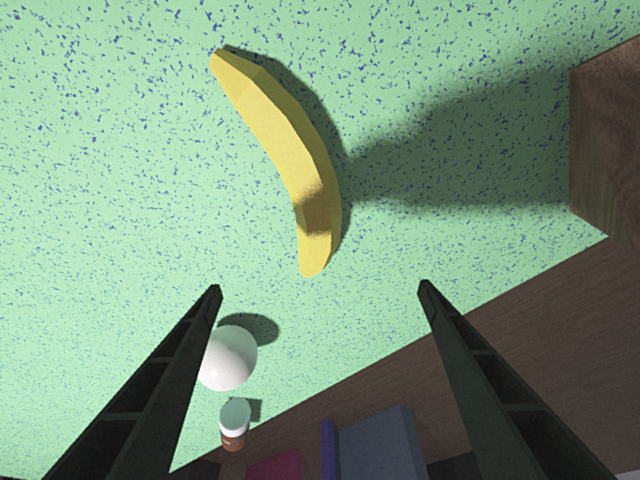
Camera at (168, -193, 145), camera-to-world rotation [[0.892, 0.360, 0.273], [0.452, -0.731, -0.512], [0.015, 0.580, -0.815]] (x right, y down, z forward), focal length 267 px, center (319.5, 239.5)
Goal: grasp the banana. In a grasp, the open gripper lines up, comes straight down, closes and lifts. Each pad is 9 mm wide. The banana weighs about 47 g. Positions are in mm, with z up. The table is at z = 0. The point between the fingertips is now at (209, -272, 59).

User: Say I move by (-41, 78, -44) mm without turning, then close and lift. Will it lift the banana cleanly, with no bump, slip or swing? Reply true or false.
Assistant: false

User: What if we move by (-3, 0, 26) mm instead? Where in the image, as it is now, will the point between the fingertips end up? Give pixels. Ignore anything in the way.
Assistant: (313, 336)

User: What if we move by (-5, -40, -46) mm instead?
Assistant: (285, 274)

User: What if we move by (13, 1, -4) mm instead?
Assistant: (344, 289)
